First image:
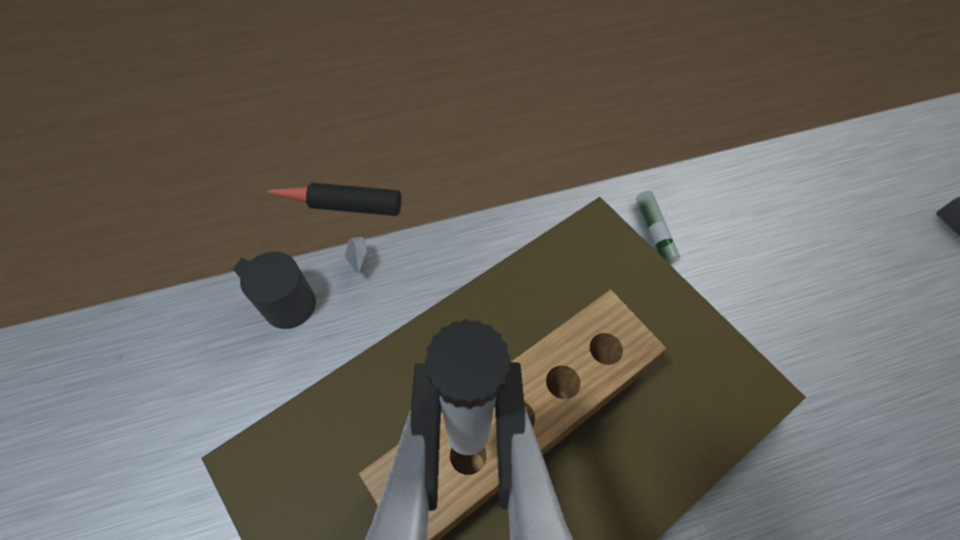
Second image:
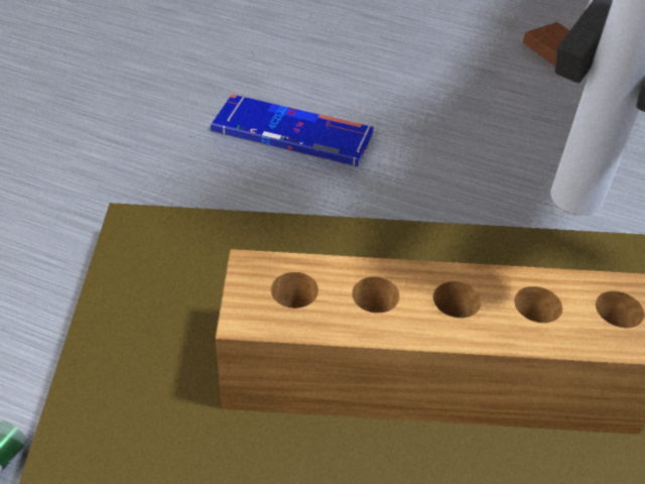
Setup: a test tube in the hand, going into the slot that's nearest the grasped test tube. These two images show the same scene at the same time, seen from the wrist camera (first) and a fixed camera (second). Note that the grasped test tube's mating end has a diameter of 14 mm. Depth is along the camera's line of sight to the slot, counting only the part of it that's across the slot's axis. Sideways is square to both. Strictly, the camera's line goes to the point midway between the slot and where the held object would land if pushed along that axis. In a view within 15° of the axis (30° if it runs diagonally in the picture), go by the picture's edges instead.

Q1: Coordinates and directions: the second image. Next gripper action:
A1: It's lined up and straight, so guide it straight in.
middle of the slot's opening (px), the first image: (468, 455)
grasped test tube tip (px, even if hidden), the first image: (468, 433)
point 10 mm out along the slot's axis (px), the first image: (468, 451)
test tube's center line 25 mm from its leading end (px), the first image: (468, 415)
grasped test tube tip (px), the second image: (575, 199)
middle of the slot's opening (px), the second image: (538, 304)
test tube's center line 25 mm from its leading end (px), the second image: (602, 126)
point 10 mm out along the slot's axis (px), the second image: (546, 282)
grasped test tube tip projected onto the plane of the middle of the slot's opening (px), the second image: (538, 304)
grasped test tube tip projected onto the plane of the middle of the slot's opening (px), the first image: (468, 455)
